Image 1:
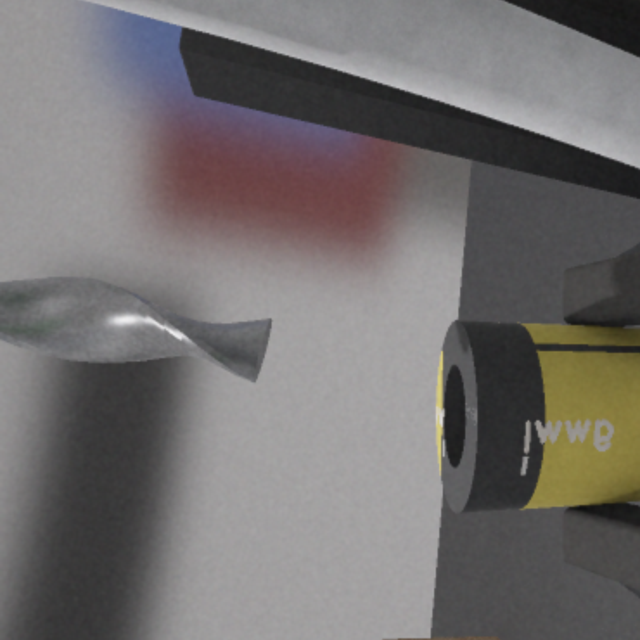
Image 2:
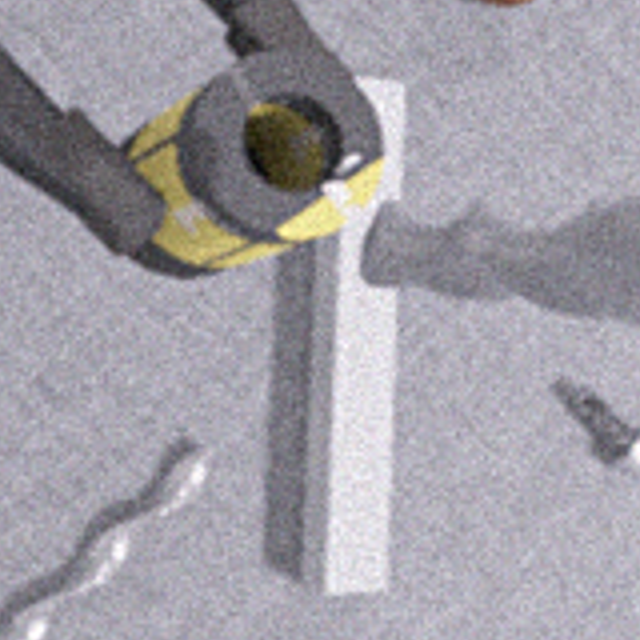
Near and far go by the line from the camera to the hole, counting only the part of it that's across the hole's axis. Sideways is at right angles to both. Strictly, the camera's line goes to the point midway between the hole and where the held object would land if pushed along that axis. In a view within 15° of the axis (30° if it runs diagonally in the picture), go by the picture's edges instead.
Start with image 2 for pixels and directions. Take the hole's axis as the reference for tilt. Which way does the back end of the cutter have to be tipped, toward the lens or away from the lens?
Away from the lens
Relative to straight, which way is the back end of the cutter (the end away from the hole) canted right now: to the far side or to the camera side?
Camera side
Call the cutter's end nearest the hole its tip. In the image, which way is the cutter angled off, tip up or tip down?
Tip up
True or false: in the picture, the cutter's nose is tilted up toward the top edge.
True
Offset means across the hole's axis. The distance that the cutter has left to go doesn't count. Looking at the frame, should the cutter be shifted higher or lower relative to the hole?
Higher
